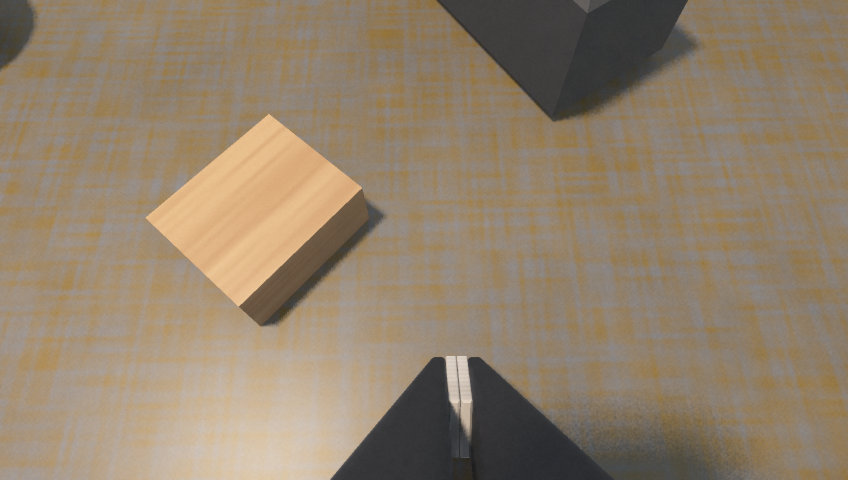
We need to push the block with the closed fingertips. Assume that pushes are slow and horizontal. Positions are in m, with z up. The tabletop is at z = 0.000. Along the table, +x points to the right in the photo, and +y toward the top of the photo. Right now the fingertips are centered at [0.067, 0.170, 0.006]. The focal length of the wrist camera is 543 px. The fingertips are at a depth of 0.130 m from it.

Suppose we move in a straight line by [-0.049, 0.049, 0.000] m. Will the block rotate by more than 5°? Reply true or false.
true

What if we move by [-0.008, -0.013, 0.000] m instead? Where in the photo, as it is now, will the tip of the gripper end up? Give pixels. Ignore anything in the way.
[421, 438]
